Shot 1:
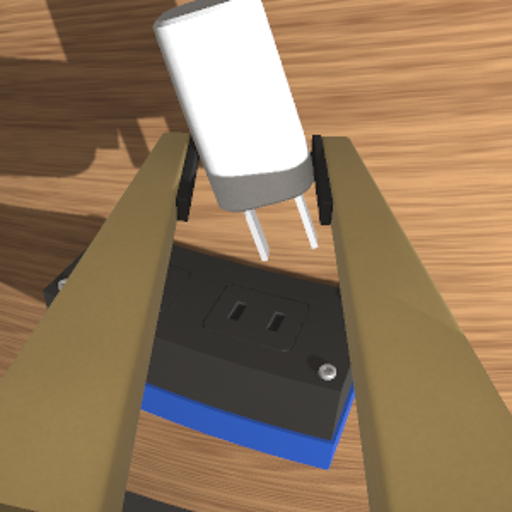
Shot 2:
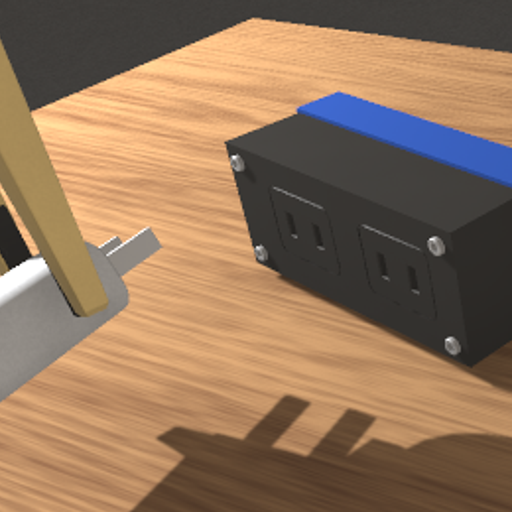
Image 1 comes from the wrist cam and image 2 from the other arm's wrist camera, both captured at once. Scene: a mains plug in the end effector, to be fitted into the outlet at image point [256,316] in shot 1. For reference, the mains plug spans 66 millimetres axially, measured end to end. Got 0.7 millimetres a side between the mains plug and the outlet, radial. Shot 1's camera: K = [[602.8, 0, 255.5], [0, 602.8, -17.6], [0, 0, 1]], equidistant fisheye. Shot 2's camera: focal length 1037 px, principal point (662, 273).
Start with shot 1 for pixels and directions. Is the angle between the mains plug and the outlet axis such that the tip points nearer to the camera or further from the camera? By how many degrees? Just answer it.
nearer, 6°
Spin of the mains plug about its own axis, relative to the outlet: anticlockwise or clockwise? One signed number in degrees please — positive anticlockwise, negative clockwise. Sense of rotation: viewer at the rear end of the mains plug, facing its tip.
20
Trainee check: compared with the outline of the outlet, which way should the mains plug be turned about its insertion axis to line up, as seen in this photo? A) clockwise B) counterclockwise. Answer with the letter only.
A
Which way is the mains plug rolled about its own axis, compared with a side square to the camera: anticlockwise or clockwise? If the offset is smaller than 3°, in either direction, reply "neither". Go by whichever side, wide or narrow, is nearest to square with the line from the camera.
clockwise
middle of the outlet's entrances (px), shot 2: (304, 230)
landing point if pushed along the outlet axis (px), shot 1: (282, 353)
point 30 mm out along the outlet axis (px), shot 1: (259, 244)
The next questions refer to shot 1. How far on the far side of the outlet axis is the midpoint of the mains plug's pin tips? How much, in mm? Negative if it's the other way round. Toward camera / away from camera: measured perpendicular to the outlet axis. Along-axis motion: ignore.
-15.2
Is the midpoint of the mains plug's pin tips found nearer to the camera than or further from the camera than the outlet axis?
nearer
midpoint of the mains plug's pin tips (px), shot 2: (138, 241)
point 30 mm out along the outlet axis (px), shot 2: (214, 274)
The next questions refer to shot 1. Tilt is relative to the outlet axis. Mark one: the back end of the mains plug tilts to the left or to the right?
left
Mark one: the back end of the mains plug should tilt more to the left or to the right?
right
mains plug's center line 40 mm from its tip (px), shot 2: (22, 322)
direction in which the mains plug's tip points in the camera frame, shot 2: [0.29, -0.51, 0.81]
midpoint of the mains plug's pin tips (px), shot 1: (290, 248)
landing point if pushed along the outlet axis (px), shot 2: (270, 184)
